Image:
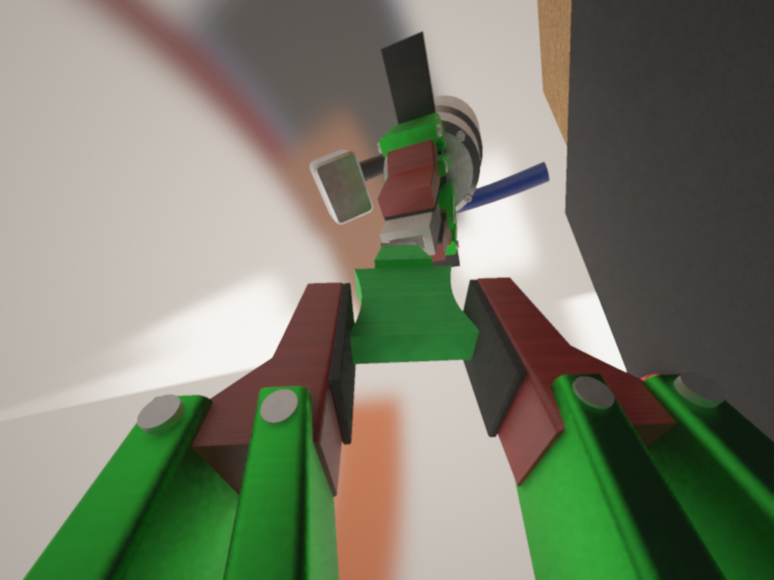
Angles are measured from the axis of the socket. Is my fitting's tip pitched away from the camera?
Yes.

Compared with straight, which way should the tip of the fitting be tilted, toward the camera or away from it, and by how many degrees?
Toward the camera, 7°

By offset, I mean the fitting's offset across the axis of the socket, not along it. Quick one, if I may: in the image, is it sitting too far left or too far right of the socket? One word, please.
left

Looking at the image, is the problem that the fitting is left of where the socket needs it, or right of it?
It's left of it.

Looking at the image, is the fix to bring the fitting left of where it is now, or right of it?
The fix is to bring it right.

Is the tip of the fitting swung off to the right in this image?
No.

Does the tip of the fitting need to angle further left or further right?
Further right

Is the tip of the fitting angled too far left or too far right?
Too far left

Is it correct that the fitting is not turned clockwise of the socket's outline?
No

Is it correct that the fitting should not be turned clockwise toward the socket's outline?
Yes

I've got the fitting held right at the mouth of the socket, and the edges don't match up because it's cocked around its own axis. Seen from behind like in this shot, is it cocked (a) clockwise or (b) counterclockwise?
a
